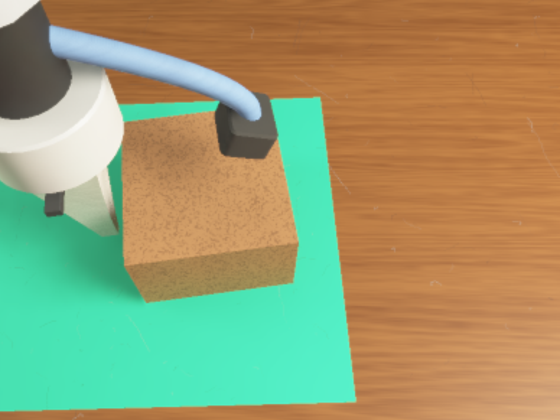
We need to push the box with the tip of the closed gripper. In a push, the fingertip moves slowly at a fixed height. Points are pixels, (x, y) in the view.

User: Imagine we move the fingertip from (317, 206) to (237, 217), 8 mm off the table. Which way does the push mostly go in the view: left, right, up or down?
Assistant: left

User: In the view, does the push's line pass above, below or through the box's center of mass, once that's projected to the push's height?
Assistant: Through it

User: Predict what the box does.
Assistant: It slides along with almost no turn.
